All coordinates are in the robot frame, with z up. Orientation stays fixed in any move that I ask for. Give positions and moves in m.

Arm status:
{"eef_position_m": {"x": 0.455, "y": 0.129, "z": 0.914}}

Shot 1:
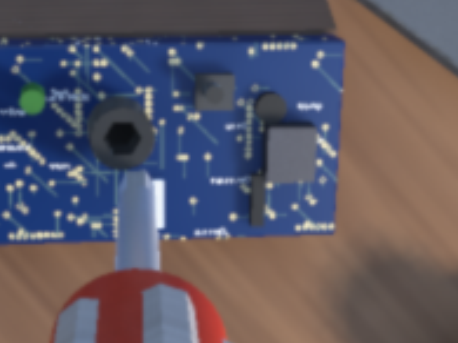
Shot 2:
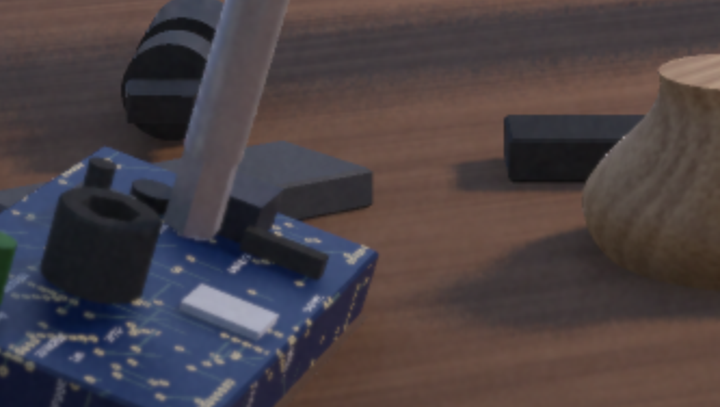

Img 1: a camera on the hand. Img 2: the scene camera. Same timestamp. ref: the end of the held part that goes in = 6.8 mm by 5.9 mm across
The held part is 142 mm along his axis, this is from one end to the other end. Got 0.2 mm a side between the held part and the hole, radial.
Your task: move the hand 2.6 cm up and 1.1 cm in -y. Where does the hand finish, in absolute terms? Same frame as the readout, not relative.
{"x": 0.455, "y": 0.118, "z": 0.940}
